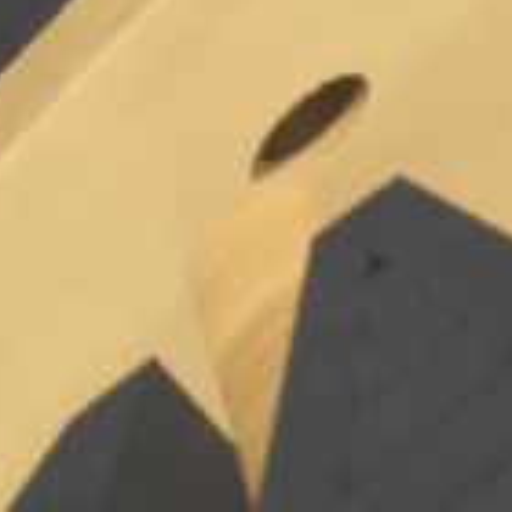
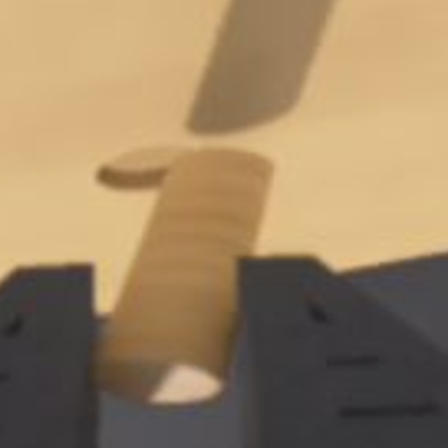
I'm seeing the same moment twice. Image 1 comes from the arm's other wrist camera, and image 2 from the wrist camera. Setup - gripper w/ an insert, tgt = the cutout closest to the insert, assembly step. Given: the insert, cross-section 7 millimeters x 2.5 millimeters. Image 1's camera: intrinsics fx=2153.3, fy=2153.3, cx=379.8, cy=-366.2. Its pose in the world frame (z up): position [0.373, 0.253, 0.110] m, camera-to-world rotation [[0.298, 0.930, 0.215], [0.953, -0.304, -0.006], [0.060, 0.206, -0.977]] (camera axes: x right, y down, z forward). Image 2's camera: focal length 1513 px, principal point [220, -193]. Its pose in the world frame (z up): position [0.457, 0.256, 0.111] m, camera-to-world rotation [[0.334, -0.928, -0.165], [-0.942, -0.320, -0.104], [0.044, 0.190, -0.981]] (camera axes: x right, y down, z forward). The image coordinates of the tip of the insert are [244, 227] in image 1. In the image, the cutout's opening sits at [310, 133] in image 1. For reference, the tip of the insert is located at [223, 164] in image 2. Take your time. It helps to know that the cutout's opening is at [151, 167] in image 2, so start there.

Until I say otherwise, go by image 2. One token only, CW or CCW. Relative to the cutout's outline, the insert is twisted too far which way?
CW
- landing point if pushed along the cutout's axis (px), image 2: [222, 151]
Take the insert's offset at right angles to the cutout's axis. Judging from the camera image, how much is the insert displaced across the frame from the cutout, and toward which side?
4.9 mm toward the right
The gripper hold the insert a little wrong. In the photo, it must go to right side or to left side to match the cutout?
Left side
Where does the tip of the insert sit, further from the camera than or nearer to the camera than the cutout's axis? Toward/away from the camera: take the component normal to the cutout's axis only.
nearer
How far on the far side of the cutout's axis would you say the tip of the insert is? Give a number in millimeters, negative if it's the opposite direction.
-0.9
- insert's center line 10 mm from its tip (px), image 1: [275, 308]
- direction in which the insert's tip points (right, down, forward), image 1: [-0.19, -0.08, 0.98]
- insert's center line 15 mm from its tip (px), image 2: [187, 278]
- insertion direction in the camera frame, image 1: [-0.06, -0.21, 0.98]
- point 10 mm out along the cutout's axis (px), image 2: [151, 236]
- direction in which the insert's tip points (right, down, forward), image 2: [0.14, -0.21, 0.97]
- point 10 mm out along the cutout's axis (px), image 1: [317, 233]
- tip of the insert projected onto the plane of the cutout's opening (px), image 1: [244, 207]
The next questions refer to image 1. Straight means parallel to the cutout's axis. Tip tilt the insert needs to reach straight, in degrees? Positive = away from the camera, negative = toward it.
-7°
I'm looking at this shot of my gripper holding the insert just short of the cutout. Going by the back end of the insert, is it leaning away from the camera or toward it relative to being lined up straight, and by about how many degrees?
Toward the camera, 7°
